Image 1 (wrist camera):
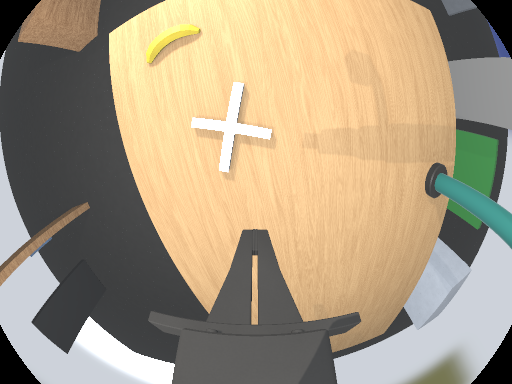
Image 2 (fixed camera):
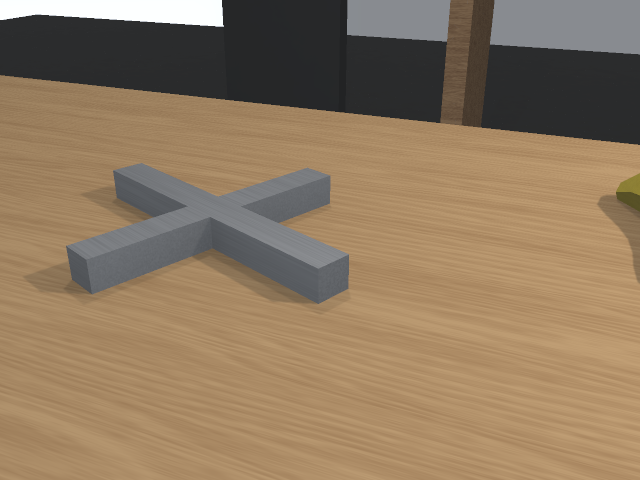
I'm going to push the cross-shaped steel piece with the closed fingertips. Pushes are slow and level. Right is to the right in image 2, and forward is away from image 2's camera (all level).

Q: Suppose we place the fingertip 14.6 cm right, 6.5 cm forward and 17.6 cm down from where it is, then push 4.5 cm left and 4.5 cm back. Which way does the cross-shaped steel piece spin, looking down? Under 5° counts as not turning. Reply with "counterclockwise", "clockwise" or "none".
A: none
